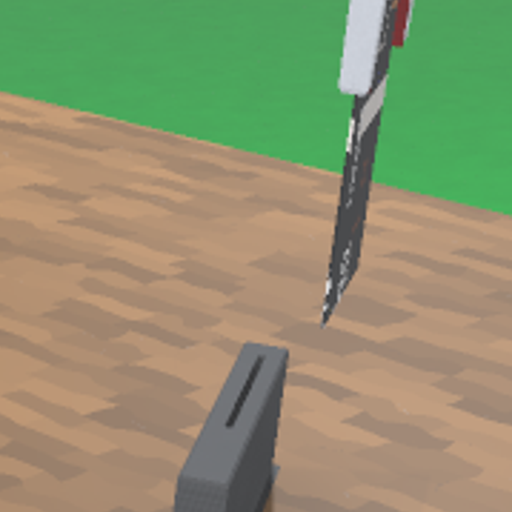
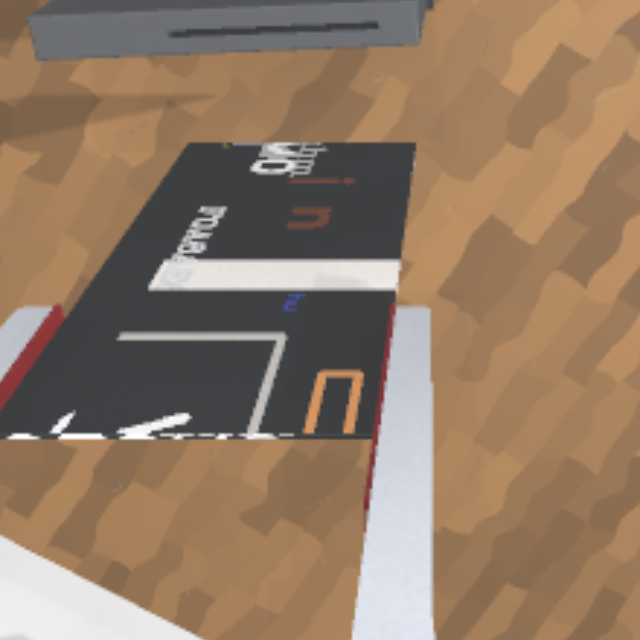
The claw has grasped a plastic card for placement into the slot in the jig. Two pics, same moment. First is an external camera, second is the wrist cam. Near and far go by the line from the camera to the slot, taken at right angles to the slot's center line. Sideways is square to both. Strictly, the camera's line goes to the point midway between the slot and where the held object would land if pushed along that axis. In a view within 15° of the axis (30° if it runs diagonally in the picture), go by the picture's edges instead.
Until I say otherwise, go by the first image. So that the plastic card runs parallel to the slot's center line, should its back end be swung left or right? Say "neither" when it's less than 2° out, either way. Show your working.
Leading end at (339,296)
50 mm back along its center line: (367,113)
If it were straight, that would be at (367,113)
The difference has a component of 0.0 px left
At about 3.95 px/mm, that's 0.0 / 3.95 = 0.0 mm
Its back end leans asin(0.0 / 50) = 0° that way
So: neither
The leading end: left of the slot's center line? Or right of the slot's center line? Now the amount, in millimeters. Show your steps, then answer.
Leading end at (339,296), slot at (245,390)
Gap along the axis ≈ 26.4 mm
Pushed straight in, it lands at (325,390)
Its miss has a component of 79.1 px right
Scale that way ≈ 3.81 px/mm
Offset = 79.1 / 3.81 = 20.8 mm
So: 20.8 mm right
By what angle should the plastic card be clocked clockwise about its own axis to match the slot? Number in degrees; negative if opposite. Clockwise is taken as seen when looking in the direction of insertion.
-3
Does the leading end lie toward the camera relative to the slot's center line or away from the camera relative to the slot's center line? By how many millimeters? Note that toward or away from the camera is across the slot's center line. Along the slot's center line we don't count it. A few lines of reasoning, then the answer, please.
The first image: leading end at (339,296), slot at (245,390)
The second image: leading end at (302,144), slot at (273,29)
Let g be the gap along the axis, d the offset away from the first image's camera, and s the offset to the right in the first image
s ≈ 20.8 mm
In the first image it looks 27.6 mm out along the axis: 0.93 g + 0.36 d - 0.01 s = 27.6
In the second image it looks 18.8 mm out along the axis: 0.4 g - 0.63 d + 0.66 s = 18.8
Solving: g = 26.5 mm, d = 8.8 mm
So: 8.8 mm away
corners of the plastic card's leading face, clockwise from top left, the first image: (354,268), (357,269), (324,327), (321,326)
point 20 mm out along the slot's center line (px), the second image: (253,58)
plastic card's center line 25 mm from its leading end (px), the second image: (278,200)
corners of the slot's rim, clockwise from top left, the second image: (168,30), (377,21), (377,29), (169,37)
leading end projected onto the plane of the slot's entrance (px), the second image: (321,98)
